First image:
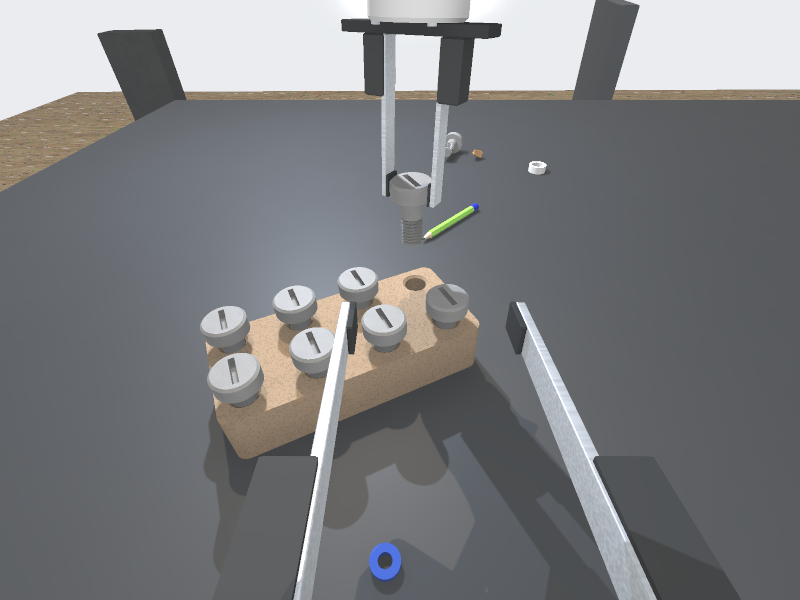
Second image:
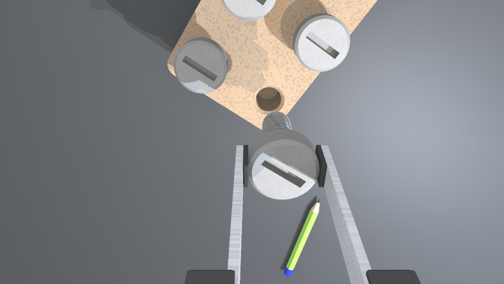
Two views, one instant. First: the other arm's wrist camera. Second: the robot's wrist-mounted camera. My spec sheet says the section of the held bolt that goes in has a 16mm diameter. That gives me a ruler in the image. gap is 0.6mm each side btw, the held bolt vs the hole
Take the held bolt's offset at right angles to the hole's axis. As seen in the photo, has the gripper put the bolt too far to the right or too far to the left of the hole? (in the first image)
It has put it too far to the left.

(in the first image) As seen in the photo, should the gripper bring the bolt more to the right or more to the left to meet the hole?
It should bring it more to the right.
